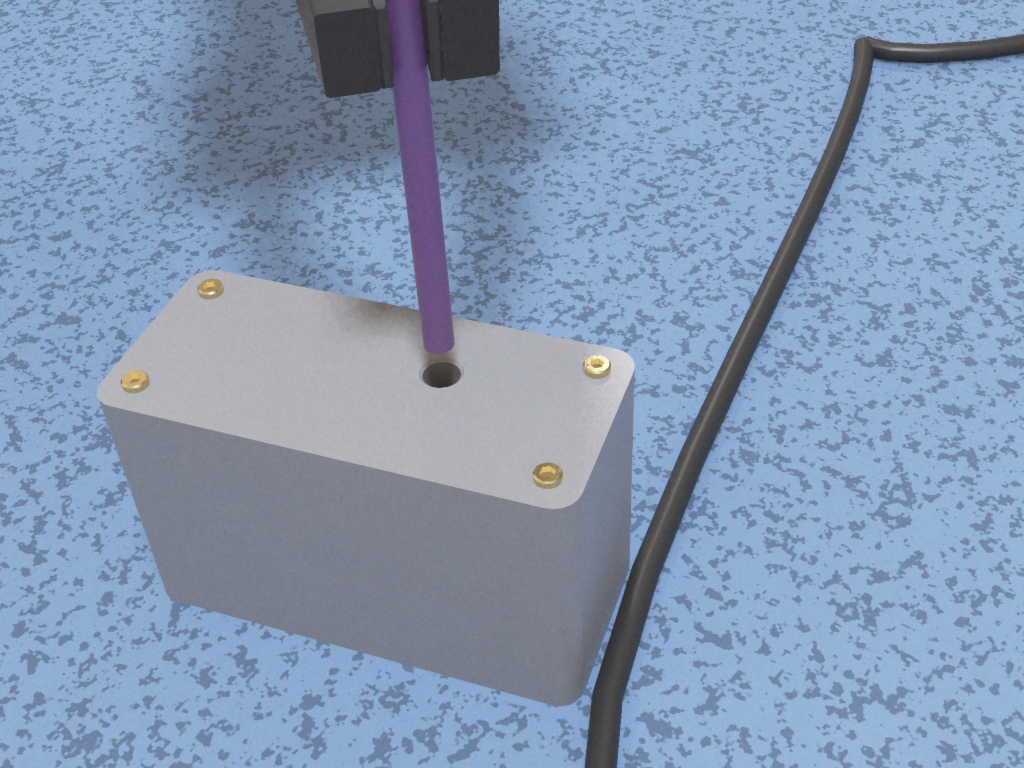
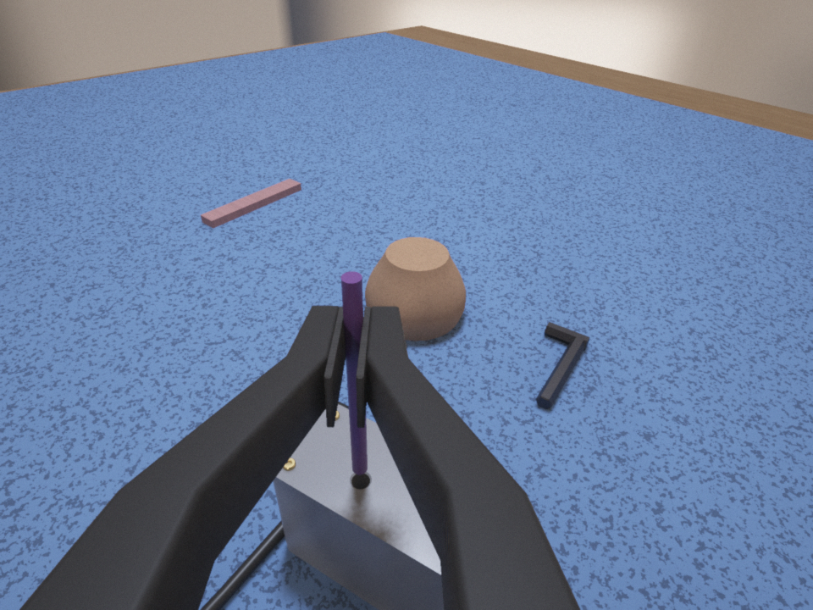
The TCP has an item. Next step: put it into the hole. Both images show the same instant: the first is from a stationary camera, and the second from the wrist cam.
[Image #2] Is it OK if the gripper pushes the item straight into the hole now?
Yes. It's lined up and straight, so guide it straight in.
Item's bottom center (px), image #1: (438, 343)
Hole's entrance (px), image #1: (441, 372)
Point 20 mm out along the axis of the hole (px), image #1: (430, 269)
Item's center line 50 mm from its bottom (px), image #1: (405, 42)
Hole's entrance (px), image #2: (360, 480)
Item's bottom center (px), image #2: (359, 468)
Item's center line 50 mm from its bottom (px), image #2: (354, 348)
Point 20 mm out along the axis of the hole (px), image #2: (358, 439)
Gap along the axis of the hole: 6.0 mm
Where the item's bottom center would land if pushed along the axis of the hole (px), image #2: (360, 479)
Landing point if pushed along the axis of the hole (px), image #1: (442, 373)

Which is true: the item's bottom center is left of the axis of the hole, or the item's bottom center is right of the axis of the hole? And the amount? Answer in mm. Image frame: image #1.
Right, 0.1 mm
